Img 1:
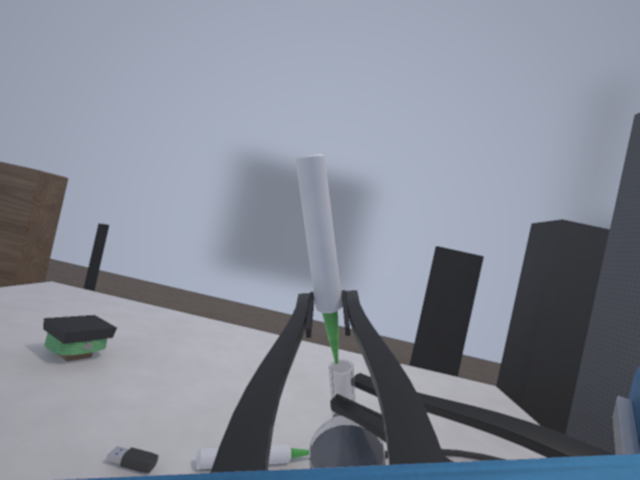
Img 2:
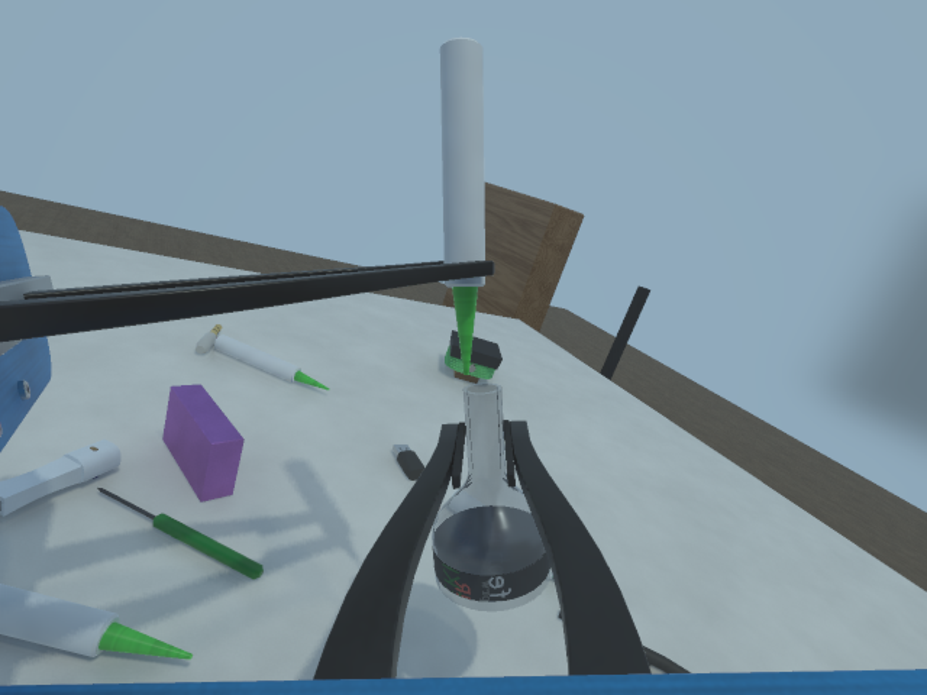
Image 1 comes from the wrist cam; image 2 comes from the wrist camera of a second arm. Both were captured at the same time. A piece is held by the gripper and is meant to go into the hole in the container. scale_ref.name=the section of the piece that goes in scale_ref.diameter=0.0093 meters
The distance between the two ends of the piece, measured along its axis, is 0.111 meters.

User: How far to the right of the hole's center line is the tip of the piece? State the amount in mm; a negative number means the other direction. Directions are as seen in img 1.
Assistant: -2.4
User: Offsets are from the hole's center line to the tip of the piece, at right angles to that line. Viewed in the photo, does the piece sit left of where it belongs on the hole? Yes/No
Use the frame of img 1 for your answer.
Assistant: Yes
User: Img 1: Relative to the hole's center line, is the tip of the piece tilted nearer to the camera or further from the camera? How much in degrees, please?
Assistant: Nearer, 5 degrees
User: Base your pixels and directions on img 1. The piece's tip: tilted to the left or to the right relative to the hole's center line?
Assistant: Right
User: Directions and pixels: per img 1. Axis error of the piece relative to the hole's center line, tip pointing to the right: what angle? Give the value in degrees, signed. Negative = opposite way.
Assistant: +3
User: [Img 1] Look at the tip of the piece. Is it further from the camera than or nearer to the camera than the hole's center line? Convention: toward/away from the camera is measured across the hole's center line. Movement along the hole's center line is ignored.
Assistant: Nearer
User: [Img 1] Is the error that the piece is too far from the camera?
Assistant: No
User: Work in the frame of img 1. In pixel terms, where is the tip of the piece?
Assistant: [336, 363]
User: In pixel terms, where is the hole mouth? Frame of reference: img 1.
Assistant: [341, 366]
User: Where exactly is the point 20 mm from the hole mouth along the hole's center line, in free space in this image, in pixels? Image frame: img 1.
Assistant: [339, 335]
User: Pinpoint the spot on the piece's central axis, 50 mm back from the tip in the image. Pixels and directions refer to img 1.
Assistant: [325, 275]
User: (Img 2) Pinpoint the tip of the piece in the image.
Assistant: [466, 374]
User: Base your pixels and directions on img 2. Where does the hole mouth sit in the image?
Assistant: [482, 388]
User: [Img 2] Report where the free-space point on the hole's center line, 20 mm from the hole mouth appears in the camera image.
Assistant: [479, 334]
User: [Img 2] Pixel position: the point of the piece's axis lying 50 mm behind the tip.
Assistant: [464, 233]
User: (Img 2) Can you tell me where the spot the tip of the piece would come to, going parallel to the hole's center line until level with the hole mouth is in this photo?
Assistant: [467, 389]
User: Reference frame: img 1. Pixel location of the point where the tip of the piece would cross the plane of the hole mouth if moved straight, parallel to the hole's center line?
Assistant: [337, 372]
